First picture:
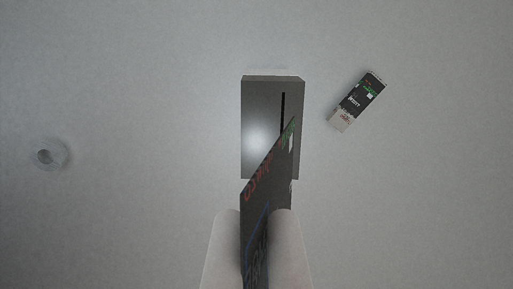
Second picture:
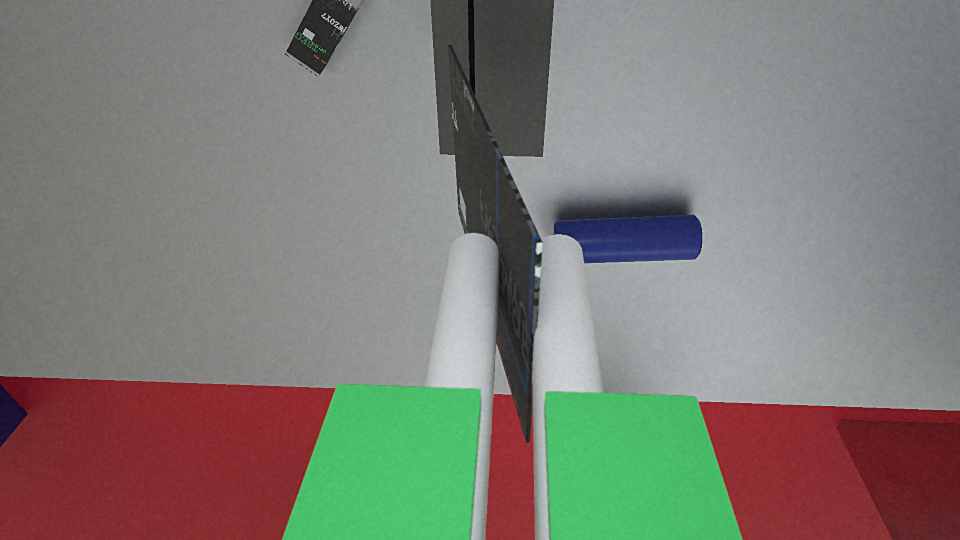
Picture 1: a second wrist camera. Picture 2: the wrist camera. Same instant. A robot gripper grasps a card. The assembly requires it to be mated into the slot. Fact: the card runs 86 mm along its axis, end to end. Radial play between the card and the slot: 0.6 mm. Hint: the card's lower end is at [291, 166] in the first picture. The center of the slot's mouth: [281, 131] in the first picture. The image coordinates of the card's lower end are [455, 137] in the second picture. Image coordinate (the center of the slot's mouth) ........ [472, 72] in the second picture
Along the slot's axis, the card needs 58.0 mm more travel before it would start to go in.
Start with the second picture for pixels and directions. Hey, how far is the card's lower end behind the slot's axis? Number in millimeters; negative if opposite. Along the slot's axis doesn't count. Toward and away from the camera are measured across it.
-2.0
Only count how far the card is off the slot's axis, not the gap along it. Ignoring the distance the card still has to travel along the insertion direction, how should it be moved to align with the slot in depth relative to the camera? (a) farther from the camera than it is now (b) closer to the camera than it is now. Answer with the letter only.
a
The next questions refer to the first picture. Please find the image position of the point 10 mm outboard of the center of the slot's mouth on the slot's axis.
[282, 135]
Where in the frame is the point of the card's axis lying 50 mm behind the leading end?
[272, 217]
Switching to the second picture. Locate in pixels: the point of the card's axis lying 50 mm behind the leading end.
[490, 240]
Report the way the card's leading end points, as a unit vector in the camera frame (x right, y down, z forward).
[-0.20, -0.64, 0.74]
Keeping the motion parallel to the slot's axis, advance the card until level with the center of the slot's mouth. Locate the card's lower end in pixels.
[470, 66]
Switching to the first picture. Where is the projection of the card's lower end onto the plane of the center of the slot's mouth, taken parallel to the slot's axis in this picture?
[282, 134]
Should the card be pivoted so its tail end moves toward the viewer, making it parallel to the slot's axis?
no
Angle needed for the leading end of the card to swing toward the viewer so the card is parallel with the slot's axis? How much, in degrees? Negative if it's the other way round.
6
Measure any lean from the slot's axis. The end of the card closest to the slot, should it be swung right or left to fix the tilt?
It should be swung left.
